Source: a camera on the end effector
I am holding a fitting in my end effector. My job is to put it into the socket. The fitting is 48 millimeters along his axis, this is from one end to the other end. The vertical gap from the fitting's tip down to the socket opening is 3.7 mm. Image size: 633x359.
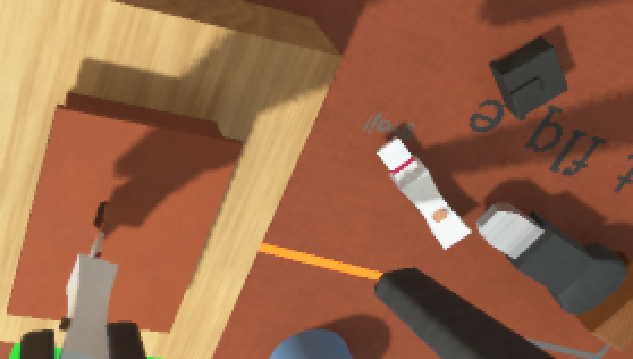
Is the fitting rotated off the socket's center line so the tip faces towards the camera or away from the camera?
Away

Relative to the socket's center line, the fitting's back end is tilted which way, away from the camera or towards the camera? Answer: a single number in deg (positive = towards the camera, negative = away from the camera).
+3

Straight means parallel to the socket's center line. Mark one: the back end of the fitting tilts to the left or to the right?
left

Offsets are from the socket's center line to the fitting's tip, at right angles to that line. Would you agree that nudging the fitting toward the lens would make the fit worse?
No

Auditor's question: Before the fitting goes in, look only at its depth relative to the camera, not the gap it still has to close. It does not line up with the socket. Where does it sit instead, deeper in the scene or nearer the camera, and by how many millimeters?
Deeper in the scene, 5.9 mm

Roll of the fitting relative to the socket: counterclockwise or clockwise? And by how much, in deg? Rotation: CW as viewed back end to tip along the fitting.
Clockwise, 4 degrees
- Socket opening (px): x=100, y=214
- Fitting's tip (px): x=96, y=242
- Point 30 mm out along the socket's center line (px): x=111, y=289
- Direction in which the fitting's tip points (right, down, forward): [-0.01, -0.54, 0.84]
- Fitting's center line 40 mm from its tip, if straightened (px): x=111, y=352
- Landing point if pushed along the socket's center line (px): x=95, y=234
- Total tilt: 9 degrees
